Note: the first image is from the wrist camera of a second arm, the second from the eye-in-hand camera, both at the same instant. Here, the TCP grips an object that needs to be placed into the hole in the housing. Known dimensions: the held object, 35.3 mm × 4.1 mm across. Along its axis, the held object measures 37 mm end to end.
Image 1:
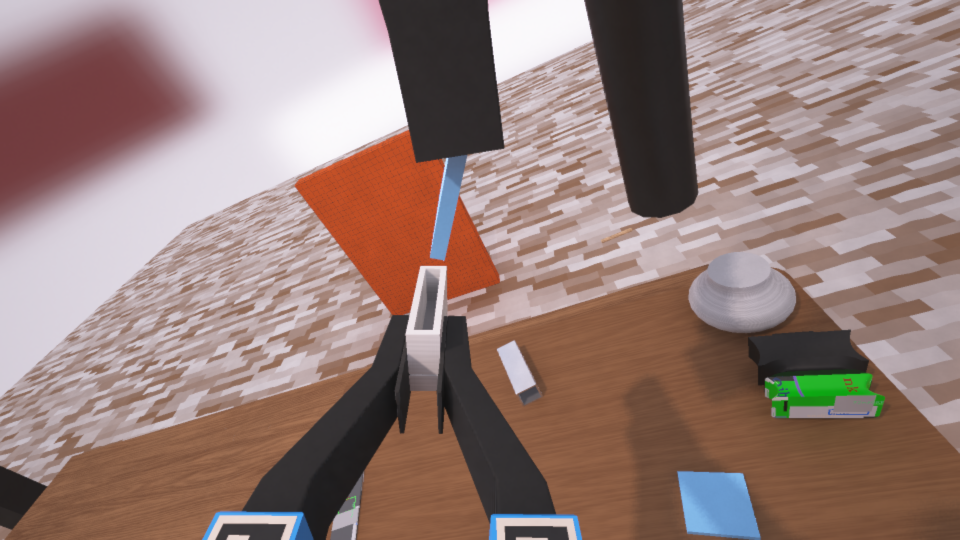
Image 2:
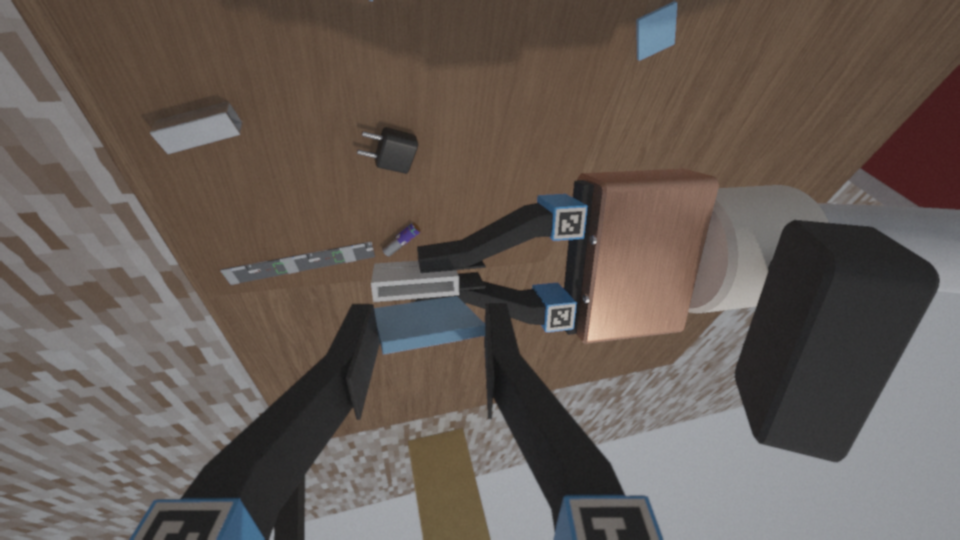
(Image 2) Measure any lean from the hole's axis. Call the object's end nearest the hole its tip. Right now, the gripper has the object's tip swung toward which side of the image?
Left
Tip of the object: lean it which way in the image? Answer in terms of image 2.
Right
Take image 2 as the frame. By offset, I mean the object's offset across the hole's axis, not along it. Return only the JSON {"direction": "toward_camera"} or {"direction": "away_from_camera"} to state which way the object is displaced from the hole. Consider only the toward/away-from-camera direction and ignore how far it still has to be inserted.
{"direction": "toward_camera"}
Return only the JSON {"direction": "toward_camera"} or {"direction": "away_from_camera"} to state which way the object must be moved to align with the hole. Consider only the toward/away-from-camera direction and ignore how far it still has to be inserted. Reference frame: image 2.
{"direction": "away_from_camera"}
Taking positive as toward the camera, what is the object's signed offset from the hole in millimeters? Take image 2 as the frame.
+5 mm
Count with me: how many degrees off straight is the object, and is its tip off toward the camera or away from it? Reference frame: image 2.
11 degrees, away from the camera.
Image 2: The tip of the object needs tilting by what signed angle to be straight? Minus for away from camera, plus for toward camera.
+11°
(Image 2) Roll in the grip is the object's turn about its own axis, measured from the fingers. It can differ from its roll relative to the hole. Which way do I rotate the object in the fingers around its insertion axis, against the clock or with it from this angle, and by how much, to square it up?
With the clock, 3°
